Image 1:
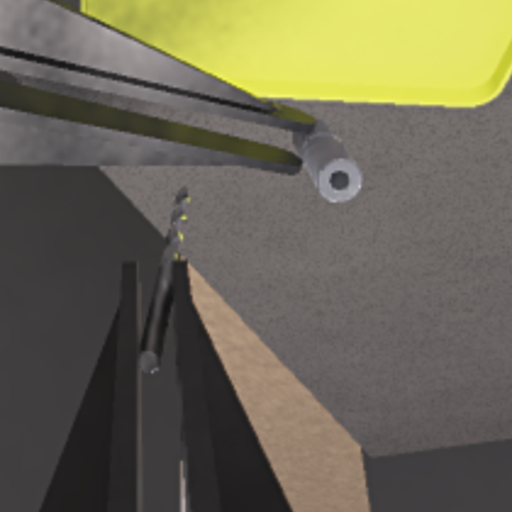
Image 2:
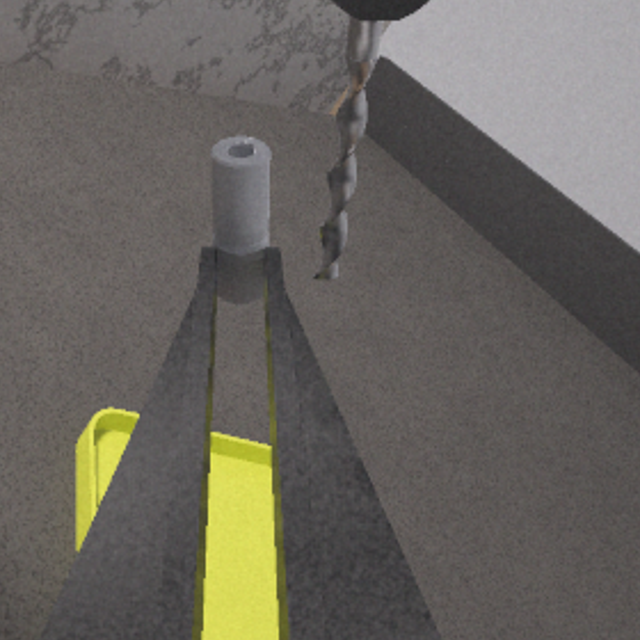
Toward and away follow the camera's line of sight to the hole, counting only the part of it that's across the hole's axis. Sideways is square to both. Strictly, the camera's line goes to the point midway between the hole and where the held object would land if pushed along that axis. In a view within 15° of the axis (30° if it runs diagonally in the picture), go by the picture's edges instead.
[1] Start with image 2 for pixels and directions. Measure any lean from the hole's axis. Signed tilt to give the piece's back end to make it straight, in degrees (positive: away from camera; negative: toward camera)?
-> +8°
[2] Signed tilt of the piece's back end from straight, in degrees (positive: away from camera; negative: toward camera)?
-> -8°
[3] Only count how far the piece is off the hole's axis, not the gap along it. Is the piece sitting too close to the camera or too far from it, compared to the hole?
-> Too close
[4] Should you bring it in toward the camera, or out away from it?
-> Out away from it
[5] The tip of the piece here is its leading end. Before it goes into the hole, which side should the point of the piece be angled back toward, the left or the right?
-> It should be angled back toward the right.
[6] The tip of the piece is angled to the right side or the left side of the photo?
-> It is angled to the left side.
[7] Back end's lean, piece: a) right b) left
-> a
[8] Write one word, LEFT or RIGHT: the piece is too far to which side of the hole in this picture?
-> RIGHT
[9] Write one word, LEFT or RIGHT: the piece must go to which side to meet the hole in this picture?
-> LEFT
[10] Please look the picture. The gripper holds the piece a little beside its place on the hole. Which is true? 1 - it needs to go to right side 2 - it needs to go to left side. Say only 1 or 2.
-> 2
